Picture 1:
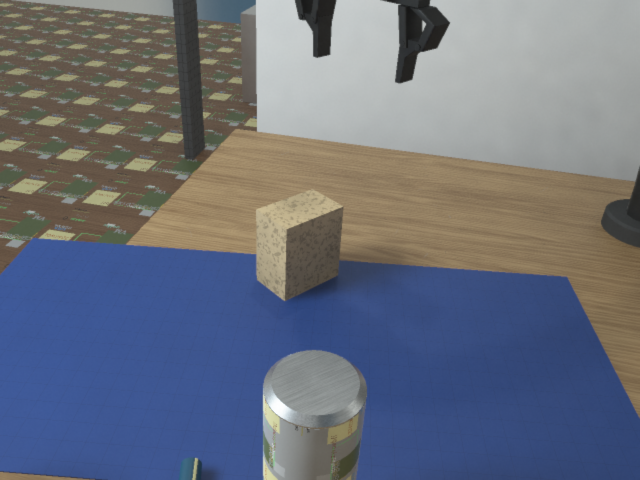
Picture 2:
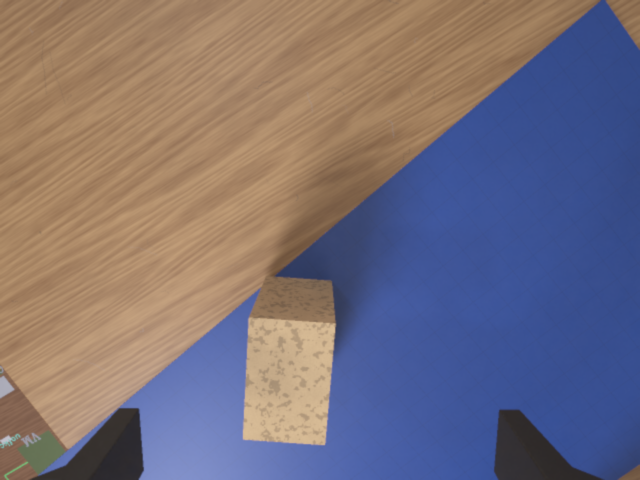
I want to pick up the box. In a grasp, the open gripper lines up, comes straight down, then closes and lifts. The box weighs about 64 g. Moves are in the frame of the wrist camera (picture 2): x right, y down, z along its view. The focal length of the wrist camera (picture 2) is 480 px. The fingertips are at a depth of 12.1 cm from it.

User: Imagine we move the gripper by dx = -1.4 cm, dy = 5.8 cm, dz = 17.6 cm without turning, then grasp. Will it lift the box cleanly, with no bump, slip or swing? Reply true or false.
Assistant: true

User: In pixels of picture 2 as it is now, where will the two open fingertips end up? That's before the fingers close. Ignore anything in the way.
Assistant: [224, 415] and [368, 416]

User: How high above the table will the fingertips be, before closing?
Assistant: 4.8 cm

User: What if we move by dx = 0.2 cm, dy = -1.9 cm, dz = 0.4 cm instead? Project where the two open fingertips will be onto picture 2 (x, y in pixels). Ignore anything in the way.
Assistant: [154, 359] and [496, 360]

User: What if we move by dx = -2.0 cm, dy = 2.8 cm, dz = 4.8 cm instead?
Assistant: [134, 462] and [387, 463]
